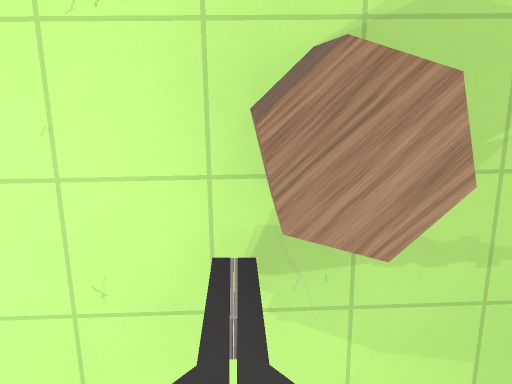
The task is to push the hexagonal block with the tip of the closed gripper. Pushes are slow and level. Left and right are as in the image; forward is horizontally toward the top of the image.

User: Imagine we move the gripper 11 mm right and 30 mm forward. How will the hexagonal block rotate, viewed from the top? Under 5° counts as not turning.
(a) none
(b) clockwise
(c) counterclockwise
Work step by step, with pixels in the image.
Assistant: The push goes from (234, 279) to (274, 177).
In the image, it goes mostly up.
The center of mass is at (347, 142). Projected to the push's height, it's at (339, 137).
The push's line passes left of the center of mass.
Pushing up, left of the center of mass, turns it clockwise.
Answer: b
